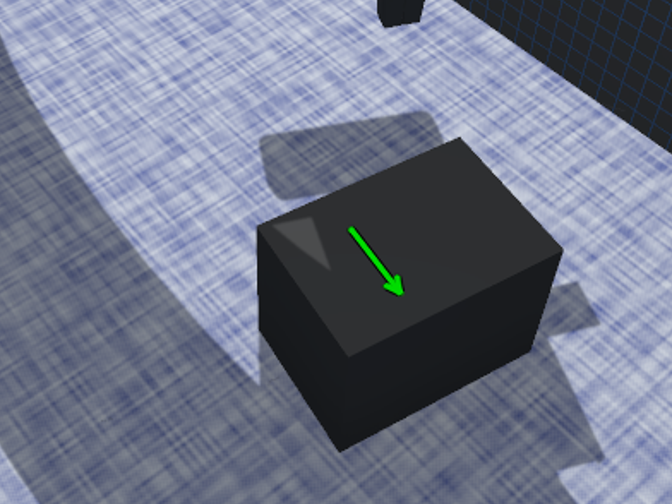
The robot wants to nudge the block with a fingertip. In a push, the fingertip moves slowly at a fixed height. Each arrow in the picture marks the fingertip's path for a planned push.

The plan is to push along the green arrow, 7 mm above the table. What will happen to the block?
It slides, and turns clockwise by about 15° (seen from above).
